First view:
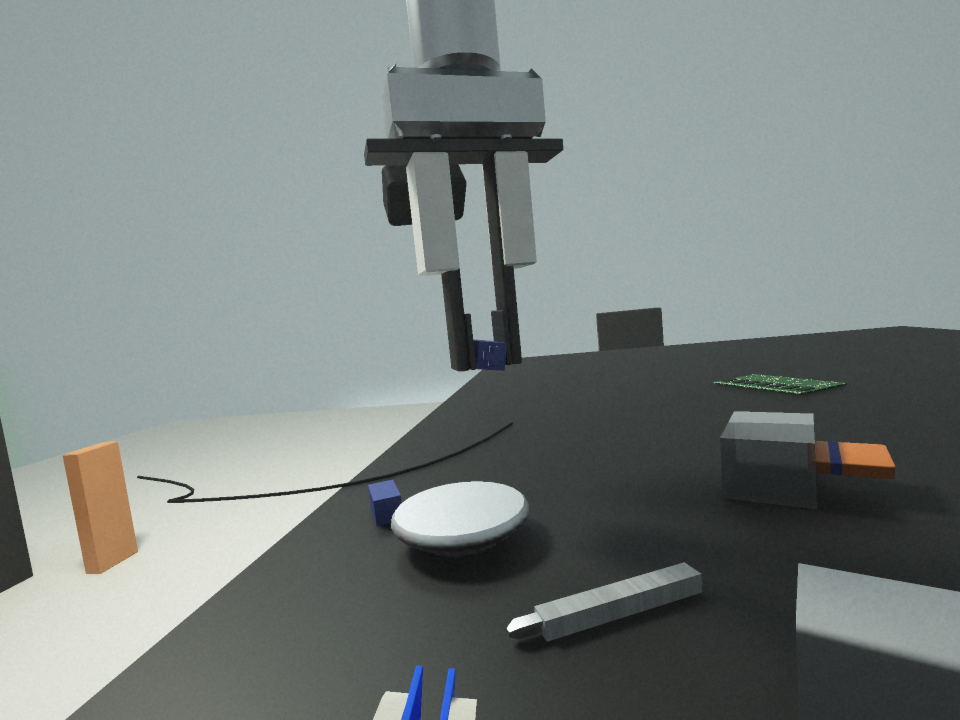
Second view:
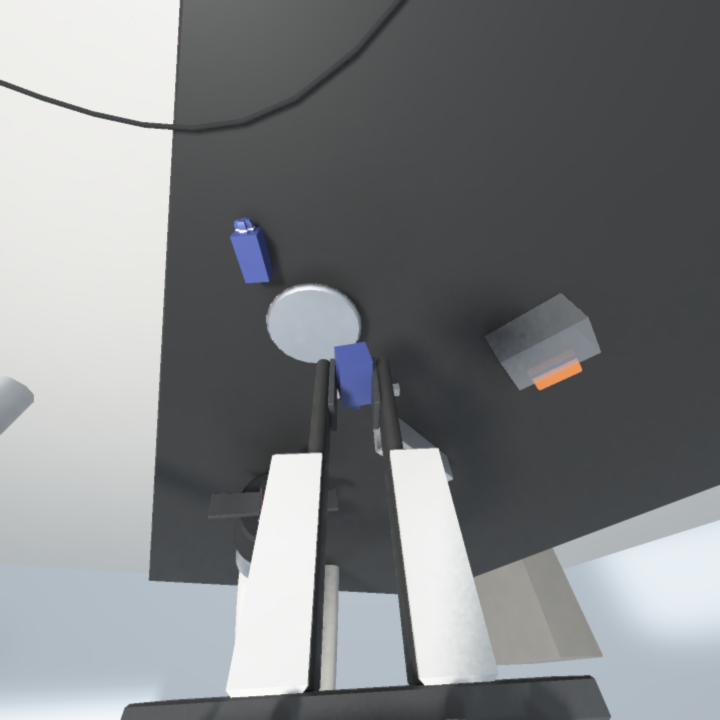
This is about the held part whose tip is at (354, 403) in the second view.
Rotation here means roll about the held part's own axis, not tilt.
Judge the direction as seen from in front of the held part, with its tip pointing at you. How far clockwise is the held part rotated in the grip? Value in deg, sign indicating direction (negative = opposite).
10.8
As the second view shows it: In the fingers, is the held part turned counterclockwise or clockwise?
Counterclockwise
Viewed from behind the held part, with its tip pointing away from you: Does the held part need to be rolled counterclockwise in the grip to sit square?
No
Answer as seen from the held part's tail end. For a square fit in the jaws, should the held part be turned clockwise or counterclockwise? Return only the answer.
Clockwise
